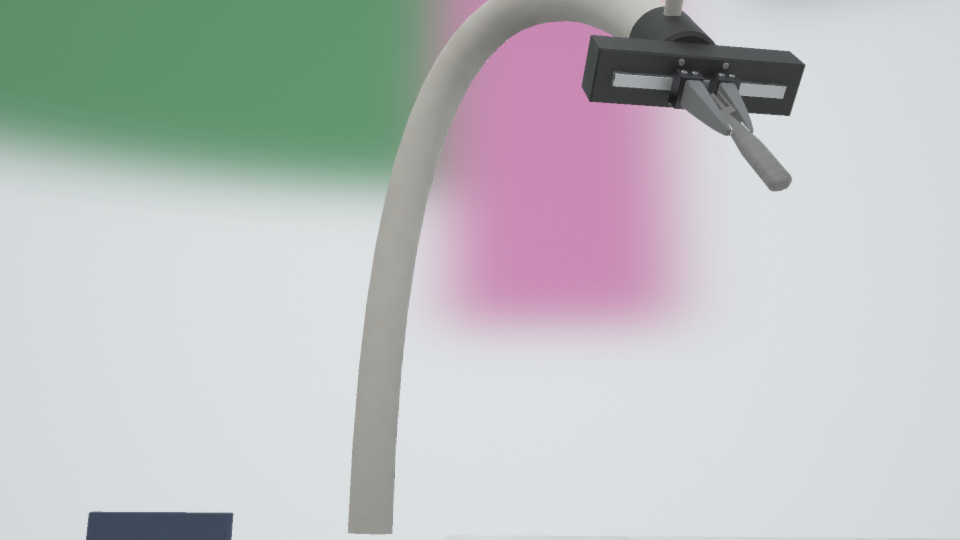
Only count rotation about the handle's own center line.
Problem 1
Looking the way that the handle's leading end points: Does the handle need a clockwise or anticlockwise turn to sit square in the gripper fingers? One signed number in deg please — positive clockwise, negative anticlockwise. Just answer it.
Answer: -29.4
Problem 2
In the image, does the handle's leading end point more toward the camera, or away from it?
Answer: Toward
